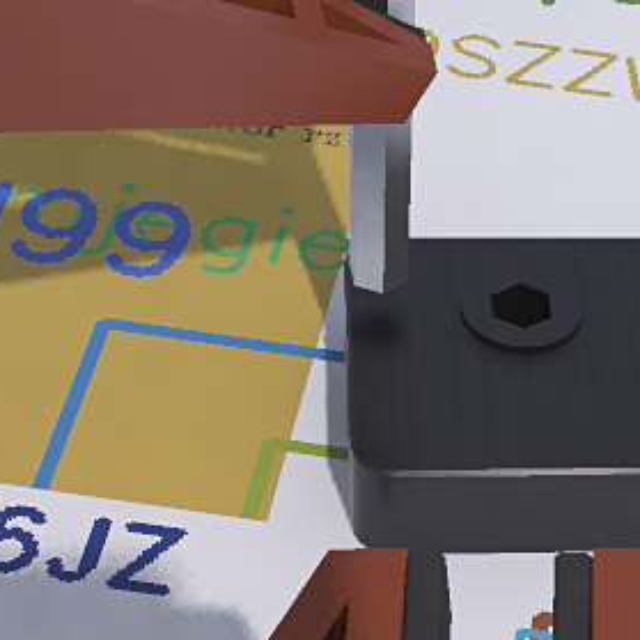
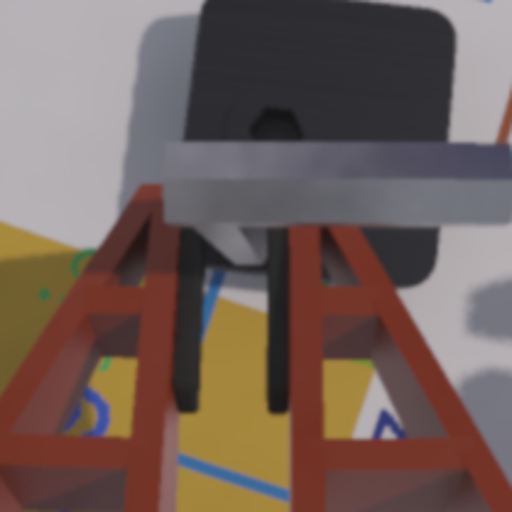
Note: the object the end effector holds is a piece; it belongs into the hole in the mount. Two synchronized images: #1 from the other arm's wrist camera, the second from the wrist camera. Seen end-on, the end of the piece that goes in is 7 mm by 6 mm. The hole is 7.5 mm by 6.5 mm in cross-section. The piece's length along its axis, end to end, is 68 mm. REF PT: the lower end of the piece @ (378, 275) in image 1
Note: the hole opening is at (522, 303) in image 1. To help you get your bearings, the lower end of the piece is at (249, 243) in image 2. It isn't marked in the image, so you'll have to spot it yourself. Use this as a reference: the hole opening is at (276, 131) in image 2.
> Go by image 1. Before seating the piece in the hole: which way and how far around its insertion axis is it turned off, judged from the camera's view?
counterclockwise 6°

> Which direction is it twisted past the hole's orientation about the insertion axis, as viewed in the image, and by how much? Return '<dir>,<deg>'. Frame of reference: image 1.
counterclockwise,6

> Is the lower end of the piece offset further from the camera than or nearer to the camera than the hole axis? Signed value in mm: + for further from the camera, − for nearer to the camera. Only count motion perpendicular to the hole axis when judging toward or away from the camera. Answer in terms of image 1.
0.3

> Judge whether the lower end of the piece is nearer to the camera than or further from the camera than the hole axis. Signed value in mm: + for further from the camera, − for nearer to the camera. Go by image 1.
0.3
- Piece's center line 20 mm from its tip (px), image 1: (380, 128)
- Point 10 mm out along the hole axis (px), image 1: (528, 235)
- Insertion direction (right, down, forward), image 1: [-0.08, 0.62, 0.78]
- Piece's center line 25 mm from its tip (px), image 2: (240, 227)
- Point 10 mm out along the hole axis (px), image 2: (275, 118)
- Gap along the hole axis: 2.7 mm
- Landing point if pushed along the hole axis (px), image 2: (250, 244)
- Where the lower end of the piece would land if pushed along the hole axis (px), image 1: (378, 293)

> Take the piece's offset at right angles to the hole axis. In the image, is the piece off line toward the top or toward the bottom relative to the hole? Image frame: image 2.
Toward the bottom
